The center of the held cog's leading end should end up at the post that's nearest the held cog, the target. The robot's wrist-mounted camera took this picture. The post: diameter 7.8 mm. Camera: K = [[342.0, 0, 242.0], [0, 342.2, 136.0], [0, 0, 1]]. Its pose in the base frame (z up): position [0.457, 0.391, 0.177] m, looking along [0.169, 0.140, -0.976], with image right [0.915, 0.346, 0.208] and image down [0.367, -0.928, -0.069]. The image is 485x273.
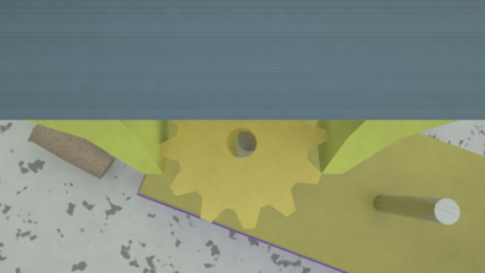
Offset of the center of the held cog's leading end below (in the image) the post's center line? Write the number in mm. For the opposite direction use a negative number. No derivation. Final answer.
2
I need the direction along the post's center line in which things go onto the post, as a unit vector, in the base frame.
[0.20, 0.00, -0.98]
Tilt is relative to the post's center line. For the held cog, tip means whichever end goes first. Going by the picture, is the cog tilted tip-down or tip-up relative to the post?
tip-up
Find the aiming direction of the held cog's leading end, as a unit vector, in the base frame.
[0.24, 0.08, -0.97]
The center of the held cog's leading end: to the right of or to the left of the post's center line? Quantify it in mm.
left, 2 mm
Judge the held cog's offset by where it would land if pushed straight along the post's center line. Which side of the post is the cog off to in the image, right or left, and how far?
Left, 2 mm
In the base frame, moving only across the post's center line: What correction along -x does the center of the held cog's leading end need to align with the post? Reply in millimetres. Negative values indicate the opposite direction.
-1
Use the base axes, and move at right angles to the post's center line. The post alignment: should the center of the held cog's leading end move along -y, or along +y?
+y
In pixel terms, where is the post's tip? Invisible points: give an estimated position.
[250, 138]
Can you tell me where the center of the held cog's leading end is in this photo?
[243, 144]
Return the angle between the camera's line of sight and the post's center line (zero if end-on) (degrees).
8.1 deg
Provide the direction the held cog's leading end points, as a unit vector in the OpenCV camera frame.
[0.05, 0.09, 1.00]
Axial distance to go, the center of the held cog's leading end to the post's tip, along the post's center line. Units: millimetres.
Can't tell exactly when looking along the axis: probably 0 to 9 mm. A side view would settle it.
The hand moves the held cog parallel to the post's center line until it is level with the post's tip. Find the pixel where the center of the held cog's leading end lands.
[242, 146]
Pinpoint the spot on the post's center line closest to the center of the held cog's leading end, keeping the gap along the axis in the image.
[250, 137]
